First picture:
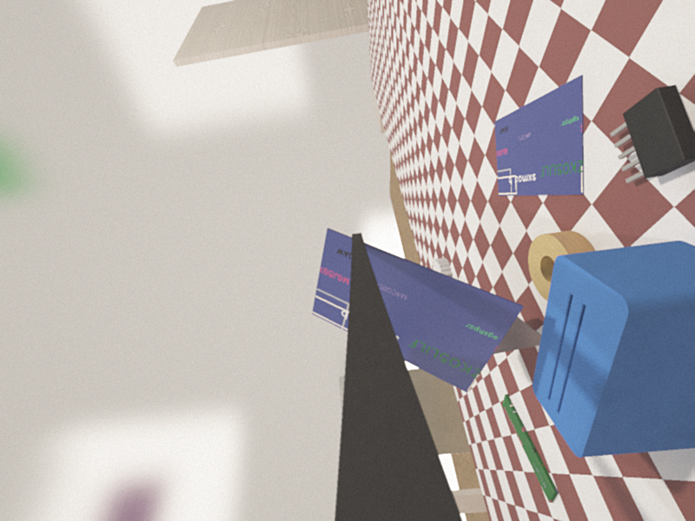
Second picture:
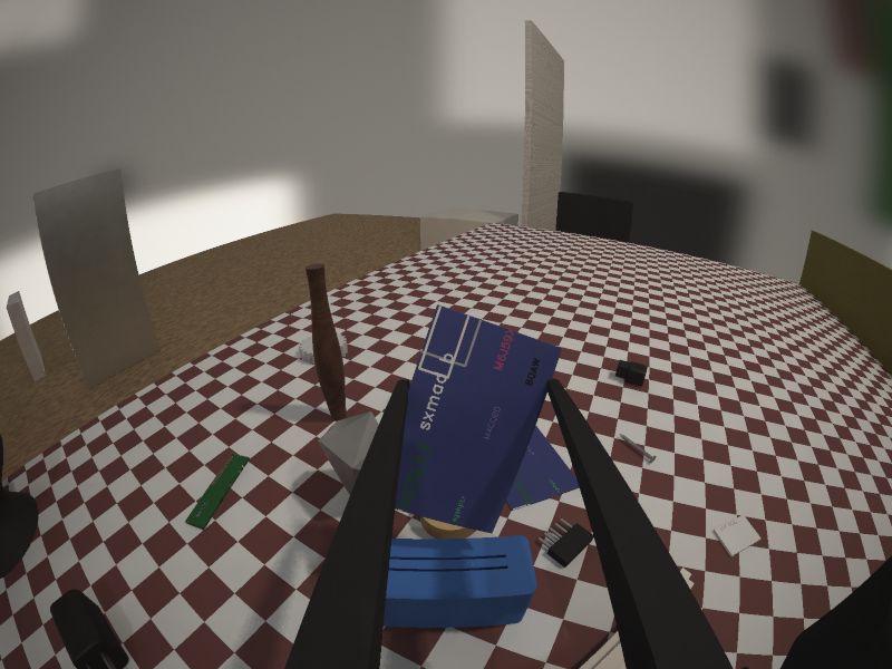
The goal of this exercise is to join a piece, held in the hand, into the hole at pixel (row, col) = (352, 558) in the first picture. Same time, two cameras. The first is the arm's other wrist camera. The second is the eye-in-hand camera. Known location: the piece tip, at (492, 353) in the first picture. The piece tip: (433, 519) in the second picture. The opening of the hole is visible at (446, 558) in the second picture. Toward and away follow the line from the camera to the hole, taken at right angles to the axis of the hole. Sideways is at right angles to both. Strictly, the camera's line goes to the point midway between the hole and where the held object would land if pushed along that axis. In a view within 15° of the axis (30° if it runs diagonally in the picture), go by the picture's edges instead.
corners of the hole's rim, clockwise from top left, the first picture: (569, 296), (571, 298), (549, 399), (547, 396)
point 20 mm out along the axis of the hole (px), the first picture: (505, 357)
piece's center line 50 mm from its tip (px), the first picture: (384, 304)
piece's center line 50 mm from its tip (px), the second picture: (472, 412)
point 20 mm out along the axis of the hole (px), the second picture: (446, 535)
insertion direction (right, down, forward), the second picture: [0.00, 0.89, 0.45]
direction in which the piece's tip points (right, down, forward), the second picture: [-0.32, 0.95, -0.01]
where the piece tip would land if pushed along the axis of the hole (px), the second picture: (434, 544)
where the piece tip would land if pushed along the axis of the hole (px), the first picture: (544, 348)
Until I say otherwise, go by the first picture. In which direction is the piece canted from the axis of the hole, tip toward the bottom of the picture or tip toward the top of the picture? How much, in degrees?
down, 33°
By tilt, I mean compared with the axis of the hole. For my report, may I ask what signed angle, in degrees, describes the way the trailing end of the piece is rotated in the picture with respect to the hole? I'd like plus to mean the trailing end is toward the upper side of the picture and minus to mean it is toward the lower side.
+33°
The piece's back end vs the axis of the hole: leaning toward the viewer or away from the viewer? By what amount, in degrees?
away, 4°
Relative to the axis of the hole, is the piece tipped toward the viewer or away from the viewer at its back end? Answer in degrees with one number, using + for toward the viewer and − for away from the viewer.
-4
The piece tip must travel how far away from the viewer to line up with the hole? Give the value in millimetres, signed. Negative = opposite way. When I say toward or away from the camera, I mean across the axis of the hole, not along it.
-9.2
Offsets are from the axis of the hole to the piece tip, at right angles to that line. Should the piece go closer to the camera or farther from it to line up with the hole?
Closer
